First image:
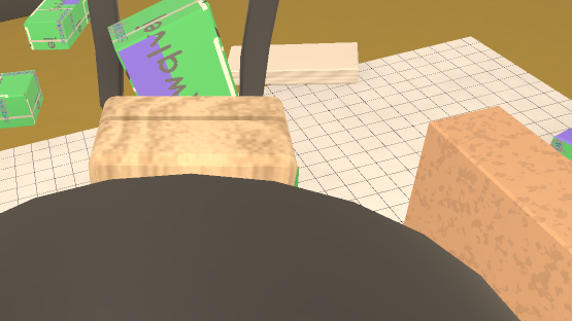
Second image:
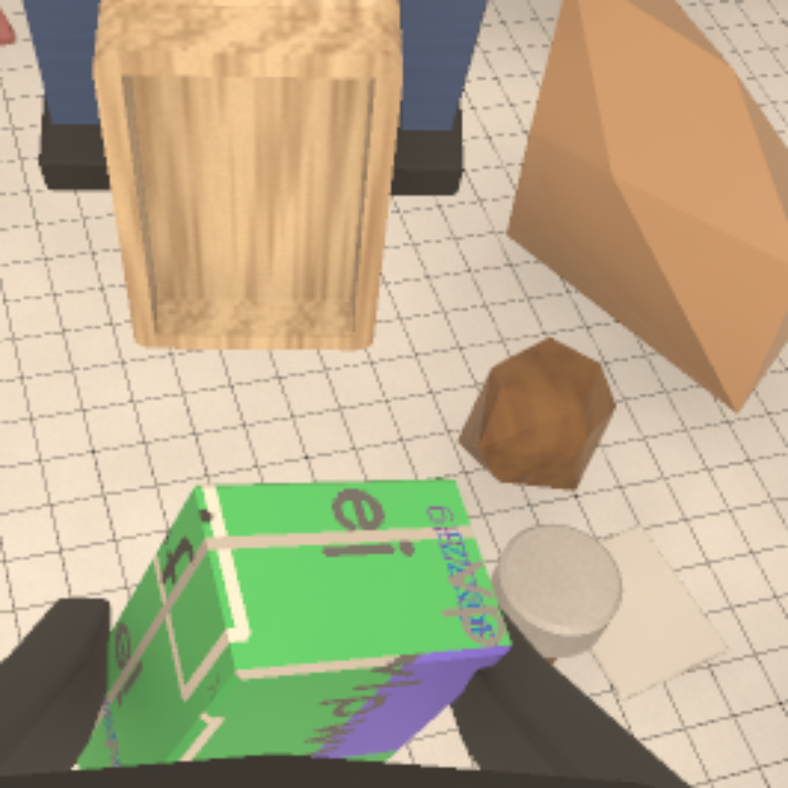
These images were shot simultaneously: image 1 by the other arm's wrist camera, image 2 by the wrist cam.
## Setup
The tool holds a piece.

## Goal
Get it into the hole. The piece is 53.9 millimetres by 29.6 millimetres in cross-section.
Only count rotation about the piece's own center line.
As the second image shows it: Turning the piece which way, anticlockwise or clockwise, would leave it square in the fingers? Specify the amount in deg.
20° anticlockwise

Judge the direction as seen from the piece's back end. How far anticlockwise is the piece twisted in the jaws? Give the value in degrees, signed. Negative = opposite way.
-20

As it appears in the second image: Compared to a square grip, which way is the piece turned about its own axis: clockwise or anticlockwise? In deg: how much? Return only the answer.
20° clockwise
